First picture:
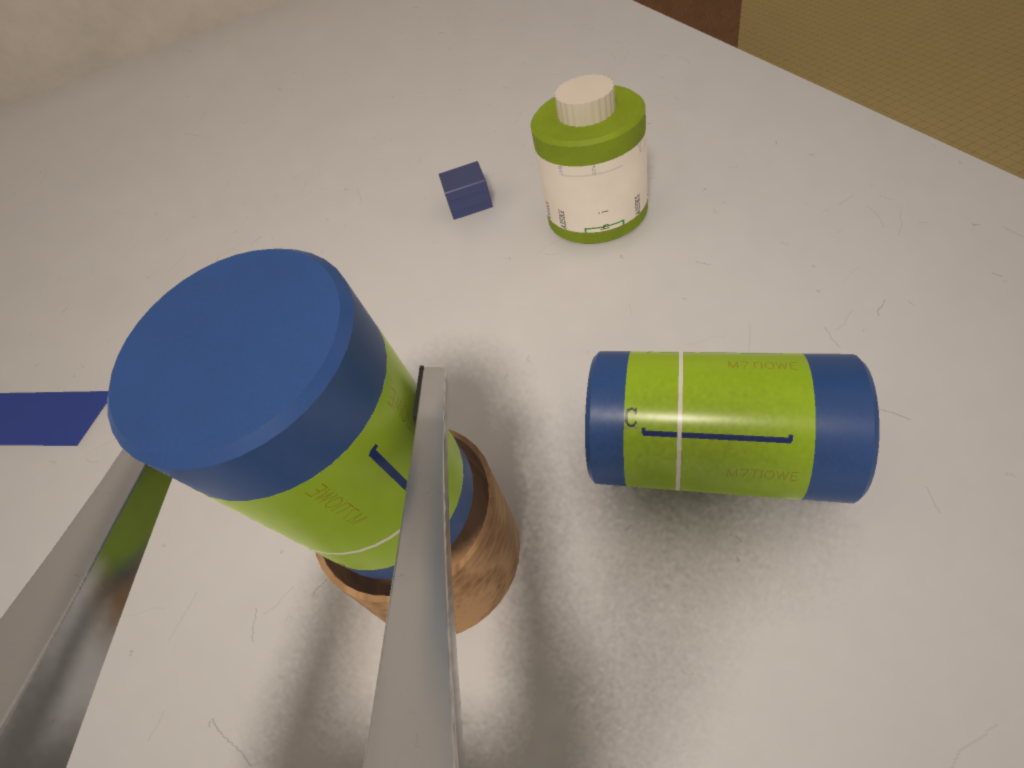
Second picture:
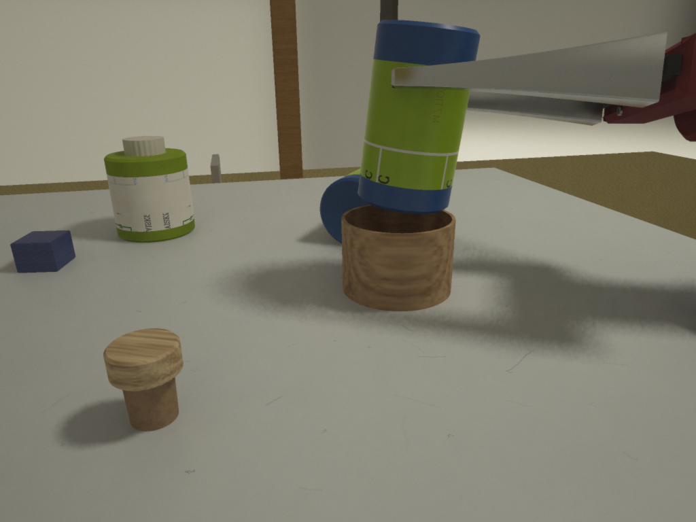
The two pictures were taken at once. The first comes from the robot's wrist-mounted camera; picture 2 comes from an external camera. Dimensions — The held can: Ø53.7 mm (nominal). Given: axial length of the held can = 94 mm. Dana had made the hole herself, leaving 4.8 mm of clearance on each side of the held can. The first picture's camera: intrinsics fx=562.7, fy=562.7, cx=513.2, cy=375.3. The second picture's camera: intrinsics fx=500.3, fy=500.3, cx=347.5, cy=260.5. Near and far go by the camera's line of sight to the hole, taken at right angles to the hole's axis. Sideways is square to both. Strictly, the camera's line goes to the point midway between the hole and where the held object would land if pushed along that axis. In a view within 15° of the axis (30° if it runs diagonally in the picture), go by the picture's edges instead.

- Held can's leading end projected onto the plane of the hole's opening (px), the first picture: [408, 510]
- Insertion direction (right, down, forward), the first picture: [0.20, 0.61, 0.76]
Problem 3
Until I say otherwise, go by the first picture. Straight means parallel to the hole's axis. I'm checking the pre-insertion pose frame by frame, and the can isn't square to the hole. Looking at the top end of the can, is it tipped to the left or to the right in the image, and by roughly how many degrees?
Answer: To the left, about 4.5°
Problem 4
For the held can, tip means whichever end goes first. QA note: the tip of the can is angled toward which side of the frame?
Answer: Right
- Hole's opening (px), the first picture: [402, 504]
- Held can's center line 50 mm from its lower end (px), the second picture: [415, 113]
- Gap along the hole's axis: 9.2 mm
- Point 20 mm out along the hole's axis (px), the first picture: [381, 478]
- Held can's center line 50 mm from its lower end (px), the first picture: [328, 435]
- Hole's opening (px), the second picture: [398, 217]
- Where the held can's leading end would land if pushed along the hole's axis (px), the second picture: [402, 216]
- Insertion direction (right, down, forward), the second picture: [0.01, 0.93, 0.36]
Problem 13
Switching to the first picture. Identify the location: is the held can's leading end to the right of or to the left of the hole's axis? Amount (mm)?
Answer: Right, 0.3 mm
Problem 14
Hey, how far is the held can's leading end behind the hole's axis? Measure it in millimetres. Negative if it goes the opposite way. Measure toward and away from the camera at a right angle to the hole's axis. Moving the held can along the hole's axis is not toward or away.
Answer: -3.2
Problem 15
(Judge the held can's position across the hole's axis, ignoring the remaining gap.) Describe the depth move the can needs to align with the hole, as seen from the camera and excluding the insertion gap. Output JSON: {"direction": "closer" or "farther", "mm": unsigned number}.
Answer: {"direction": "farther", "mm": 3.2}
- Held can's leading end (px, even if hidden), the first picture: [398, 498]
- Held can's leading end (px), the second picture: [402, 201]
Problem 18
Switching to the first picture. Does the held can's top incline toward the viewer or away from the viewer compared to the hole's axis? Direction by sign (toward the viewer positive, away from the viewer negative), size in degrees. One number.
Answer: 5.1
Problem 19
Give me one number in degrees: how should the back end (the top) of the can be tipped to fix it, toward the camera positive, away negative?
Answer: -5.1°
